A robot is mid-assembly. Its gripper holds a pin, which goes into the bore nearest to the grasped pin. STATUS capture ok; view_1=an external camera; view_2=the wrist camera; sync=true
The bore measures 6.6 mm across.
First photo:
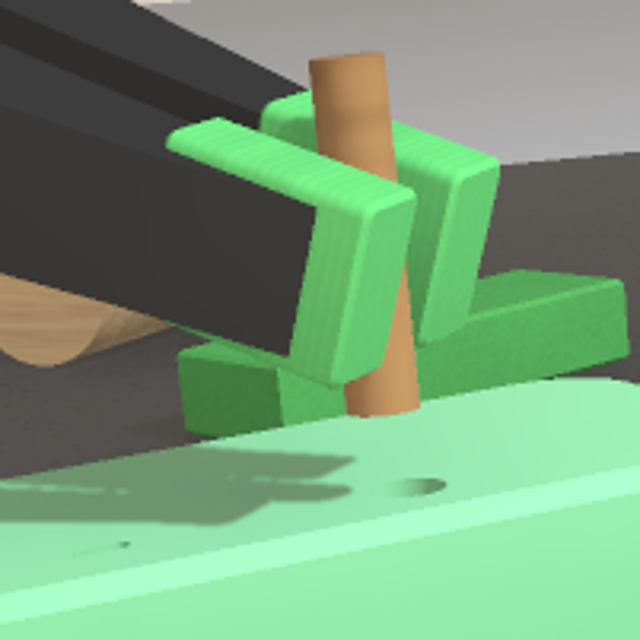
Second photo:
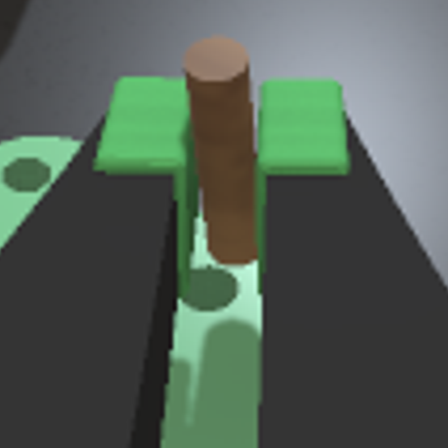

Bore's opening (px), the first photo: (407, 487)
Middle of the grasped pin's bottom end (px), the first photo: (383, 410)
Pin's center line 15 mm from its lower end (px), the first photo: (363, 224)
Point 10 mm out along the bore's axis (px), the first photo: (396, 369)
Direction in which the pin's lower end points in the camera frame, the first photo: [0.10, 0.96, 0.28]
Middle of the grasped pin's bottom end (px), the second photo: (236, 245)
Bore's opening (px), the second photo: (208, 288)
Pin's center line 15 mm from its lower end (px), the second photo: (225, 152)
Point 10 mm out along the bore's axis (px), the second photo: (203, 230)
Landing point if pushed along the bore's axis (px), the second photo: (238, 287)
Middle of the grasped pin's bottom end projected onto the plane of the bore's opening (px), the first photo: (391, 497)

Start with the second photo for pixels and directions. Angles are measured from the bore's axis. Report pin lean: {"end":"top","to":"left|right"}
{"end":"top","to":"left"}

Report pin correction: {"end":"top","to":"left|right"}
{"end":"top","to":"right"}

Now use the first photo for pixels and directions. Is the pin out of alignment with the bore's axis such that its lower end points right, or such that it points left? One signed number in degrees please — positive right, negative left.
0
